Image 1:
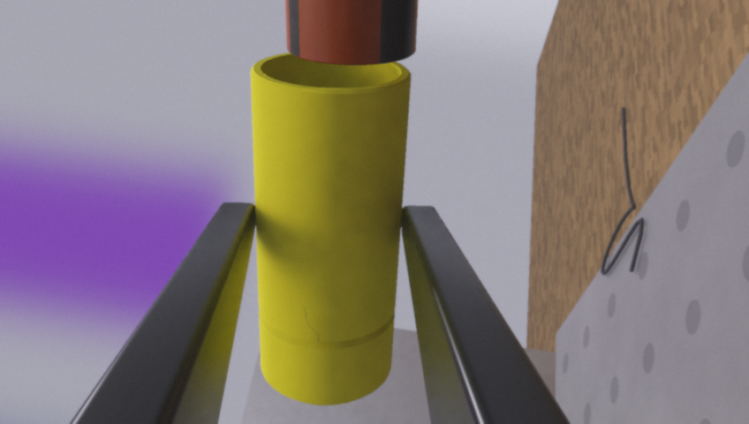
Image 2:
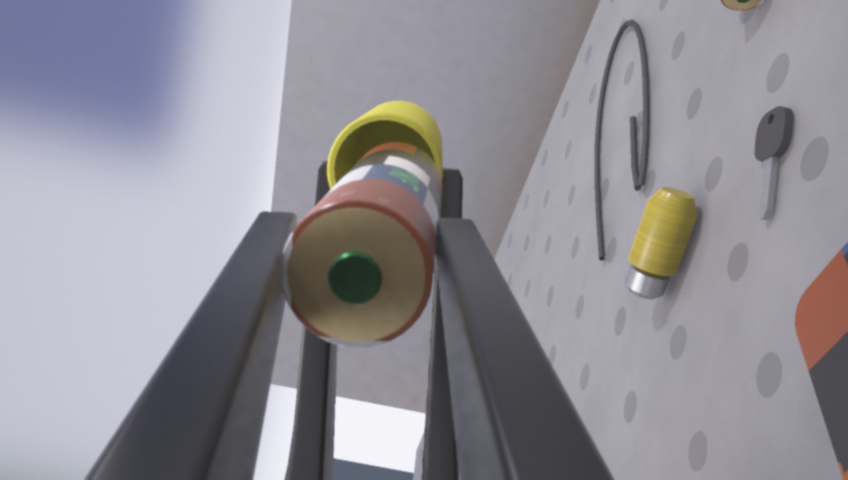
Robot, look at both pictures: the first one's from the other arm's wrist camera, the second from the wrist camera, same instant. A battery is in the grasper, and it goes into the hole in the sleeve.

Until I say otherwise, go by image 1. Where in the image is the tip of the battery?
[351, 50]

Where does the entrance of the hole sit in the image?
[331, 68]

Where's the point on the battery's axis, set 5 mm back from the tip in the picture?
[351, 14]

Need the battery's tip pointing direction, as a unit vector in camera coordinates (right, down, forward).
[-0.02, 0.89, 0.45]

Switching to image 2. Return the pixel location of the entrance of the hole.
[384, 171]

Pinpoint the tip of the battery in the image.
[396, 187]

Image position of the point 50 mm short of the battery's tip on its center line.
[369, 246]

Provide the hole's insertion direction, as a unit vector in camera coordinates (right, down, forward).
[0.02, -0.22, 0.98]

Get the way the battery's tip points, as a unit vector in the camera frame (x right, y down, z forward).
[0.04, -0.23, 0.97]

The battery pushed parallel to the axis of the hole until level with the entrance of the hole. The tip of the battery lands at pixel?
[397, 185]

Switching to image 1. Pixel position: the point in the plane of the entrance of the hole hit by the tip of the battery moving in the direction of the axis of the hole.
[350, 73]

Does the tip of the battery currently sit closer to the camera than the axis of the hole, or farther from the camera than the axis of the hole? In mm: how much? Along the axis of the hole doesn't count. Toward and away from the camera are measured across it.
closer, 2.7 mm

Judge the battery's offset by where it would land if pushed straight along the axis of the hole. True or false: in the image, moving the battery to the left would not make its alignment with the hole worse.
True

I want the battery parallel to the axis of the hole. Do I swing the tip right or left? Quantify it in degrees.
left, 1.1°

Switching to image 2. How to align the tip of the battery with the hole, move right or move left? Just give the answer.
left

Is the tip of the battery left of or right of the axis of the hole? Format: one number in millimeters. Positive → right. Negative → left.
2.6

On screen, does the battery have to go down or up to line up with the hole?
Up

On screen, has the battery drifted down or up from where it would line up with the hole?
Down

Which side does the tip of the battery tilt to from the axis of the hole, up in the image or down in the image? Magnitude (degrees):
up, 0.5°

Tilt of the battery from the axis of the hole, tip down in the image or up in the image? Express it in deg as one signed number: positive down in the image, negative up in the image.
-0.5
